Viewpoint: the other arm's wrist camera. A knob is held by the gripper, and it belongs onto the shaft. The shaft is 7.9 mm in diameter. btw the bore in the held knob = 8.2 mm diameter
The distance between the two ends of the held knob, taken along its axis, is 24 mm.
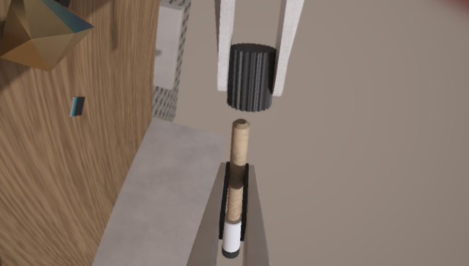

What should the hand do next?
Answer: Tilt the knob's back end 8° toward the camera, pivoting on its leading end. Shift the knob 3 mm left. Then slide it straight on.

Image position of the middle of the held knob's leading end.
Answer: x=249, y=103

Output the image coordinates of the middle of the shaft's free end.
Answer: x=241, y=121

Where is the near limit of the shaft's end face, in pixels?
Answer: x=241, y=124

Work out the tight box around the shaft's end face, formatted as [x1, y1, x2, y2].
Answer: [236, 118, 246, 124]

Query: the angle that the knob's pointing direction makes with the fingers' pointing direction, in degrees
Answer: 8

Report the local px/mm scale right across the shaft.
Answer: 2.3

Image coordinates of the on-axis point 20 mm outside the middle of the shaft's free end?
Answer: x=245, y=80

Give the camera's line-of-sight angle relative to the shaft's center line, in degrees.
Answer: 56

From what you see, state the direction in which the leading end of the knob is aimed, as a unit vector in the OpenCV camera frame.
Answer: [-0.07, 0.92, 0.38]

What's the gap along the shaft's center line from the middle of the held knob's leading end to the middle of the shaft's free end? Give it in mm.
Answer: 10 mm

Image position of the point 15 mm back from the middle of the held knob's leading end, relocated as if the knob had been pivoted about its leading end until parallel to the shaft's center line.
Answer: x=252, y=70
